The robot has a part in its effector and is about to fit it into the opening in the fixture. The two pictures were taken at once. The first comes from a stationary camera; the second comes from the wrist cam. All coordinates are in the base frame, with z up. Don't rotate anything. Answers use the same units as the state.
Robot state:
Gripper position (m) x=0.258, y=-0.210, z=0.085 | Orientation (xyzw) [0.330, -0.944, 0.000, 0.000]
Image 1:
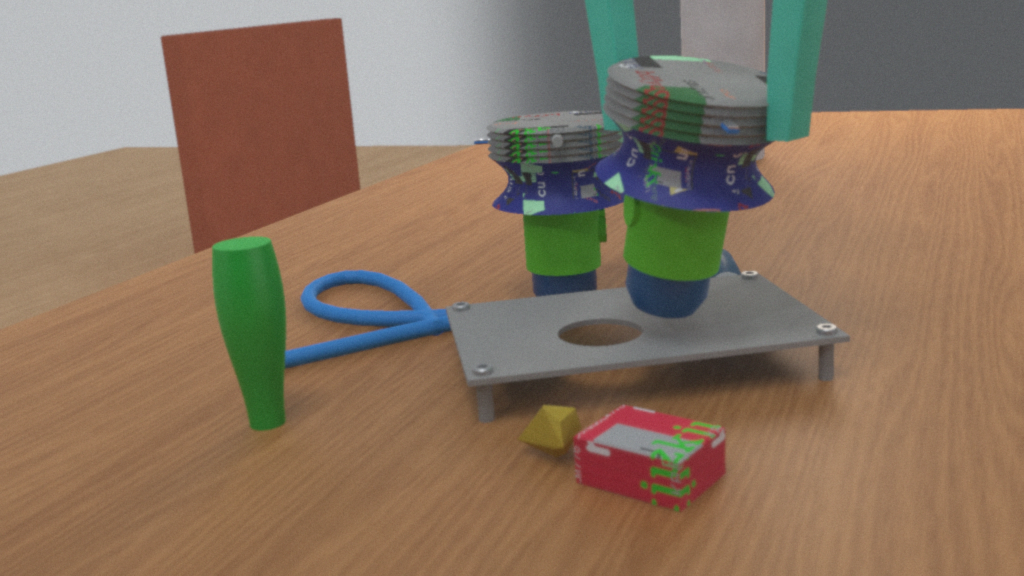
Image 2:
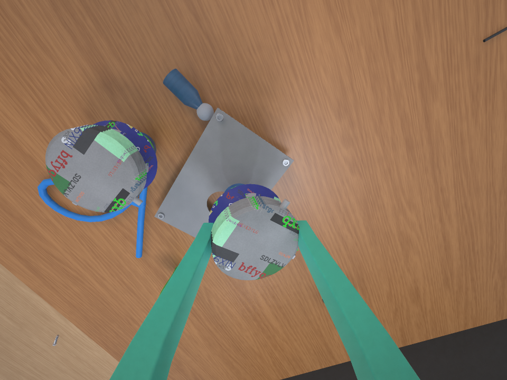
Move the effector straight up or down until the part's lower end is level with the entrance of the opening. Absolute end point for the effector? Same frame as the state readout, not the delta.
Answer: x=0.258, y=-0.210, z=0.076
